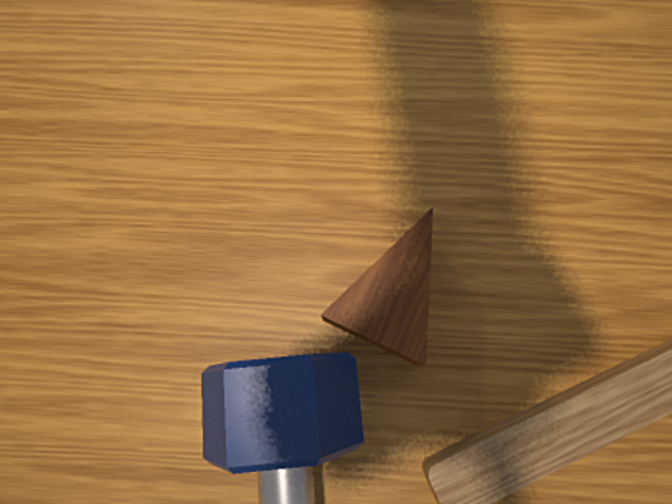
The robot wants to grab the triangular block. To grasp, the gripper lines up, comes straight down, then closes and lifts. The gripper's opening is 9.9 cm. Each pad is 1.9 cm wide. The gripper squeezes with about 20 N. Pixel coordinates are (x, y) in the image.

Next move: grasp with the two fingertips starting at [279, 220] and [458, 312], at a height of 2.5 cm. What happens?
It's held firmly, and lifts cleanly.
